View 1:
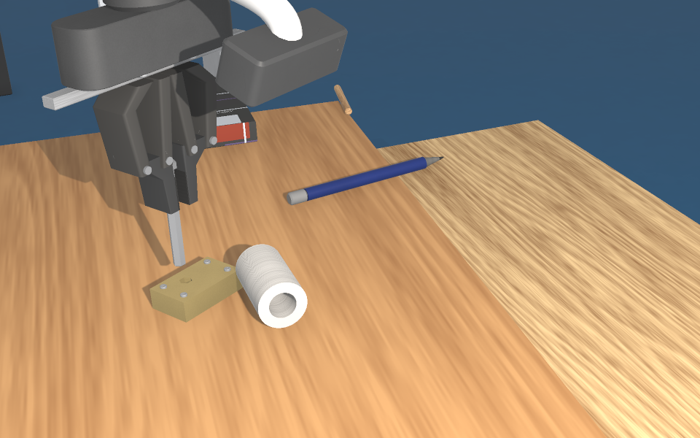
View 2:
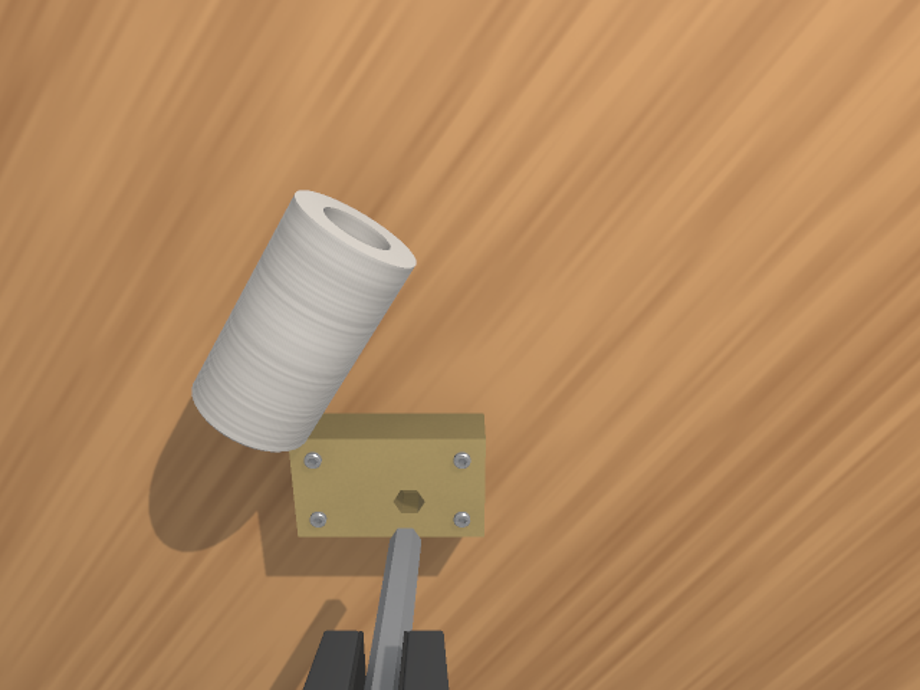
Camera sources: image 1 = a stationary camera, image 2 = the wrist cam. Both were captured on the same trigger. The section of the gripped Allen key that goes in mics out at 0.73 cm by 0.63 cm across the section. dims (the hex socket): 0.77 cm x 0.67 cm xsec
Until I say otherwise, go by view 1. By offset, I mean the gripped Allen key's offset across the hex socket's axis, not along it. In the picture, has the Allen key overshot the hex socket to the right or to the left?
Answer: It has overshot to the left.
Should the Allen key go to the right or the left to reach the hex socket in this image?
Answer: The right
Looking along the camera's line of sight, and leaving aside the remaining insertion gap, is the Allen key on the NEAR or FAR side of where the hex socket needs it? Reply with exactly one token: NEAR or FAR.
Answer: FAR
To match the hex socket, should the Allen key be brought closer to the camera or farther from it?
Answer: Closer
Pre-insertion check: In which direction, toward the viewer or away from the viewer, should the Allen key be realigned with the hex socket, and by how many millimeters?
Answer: Toward the viewer, 2.8 mm
